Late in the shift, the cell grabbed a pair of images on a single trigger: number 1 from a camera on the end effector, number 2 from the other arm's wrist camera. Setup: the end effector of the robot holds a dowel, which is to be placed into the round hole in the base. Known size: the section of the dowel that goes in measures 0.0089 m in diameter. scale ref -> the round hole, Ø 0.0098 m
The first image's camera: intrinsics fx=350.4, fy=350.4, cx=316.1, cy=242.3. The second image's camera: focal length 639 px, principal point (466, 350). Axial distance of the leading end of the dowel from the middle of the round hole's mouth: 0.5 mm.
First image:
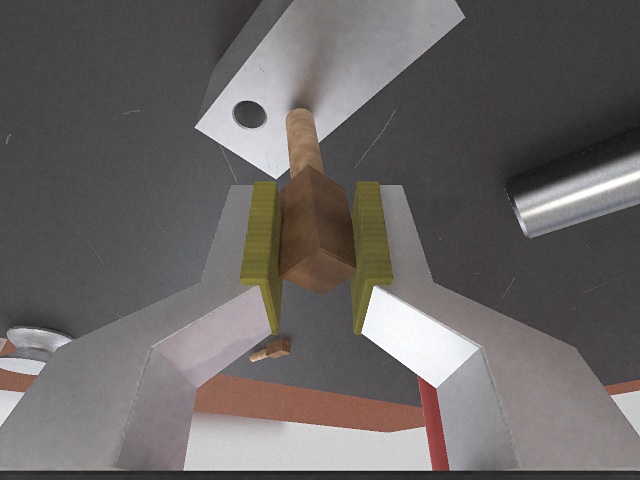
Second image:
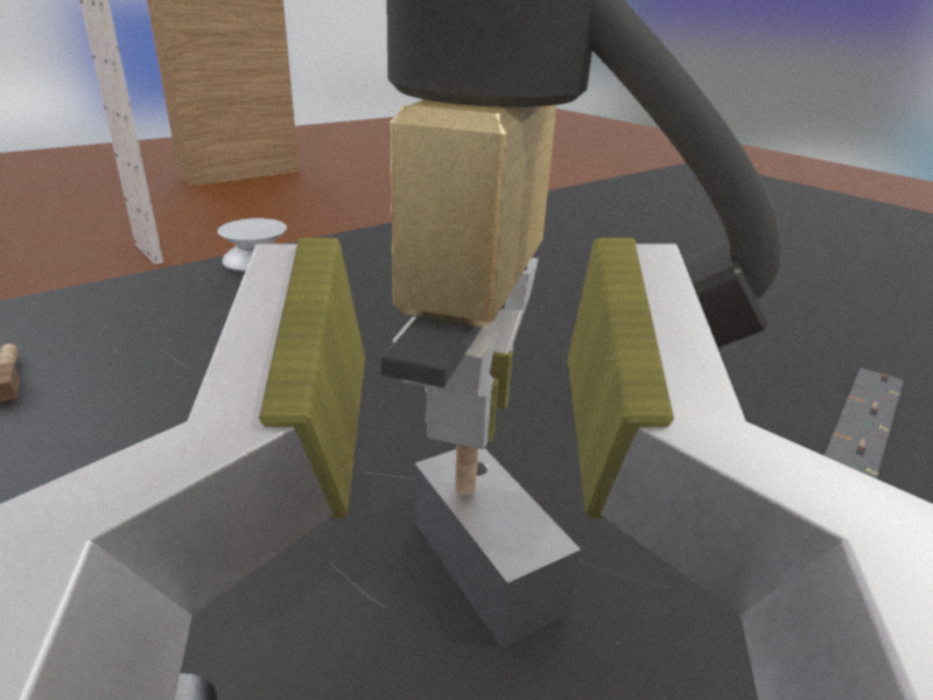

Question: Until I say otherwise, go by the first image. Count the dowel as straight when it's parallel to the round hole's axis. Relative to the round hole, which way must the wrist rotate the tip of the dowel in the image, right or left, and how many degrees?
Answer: Right, 6 degrees
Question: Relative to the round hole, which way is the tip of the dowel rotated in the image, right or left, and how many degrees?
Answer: Left, 6 degrees
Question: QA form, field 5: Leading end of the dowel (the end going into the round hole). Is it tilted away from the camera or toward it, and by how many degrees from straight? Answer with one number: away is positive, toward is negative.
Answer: 4°
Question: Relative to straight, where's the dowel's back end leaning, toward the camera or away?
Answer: It's leaning toward the camera.
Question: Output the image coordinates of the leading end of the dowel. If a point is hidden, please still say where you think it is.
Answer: (299, 119)
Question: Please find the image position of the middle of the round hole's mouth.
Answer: (249, 116)
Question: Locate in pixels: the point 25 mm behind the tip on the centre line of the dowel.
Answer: (306, 172)
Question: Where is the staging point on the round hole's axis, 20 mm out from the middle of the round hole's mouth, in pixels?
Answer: (241, 159)
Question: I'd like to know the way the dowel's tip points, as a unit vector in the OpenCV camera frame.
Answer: [-0.11, -0.78, 0.61]
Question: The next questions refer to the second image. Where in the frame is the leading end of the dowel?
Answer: (465, 489)
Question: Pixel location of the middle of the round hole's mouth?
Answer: (476, 467)
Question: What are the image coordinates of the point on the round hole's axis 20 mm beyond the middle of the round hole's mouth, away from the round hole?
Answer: (478, 431)
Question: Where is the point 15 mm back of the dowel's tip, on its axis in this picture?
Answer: (466, 463)
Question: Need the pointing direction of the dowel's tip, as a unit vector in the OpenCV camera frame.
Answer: [-0.04, 0.81, 0.58]
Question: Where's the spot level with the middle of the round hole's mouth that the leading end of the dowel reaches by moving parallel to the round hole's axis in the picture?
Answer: (464, 489)
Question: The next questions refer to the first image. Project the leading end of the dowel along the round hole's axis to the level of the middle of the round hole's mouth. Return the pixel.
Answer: (299, 118)
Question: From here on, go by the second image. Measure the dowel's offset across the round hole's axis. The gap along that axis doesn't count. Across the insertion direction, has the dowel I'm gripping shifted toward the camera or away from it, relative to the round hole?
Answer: It has shifted toward the camera.
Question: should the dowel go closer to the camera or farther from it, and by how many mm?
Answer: farther from the camera, 15 mm
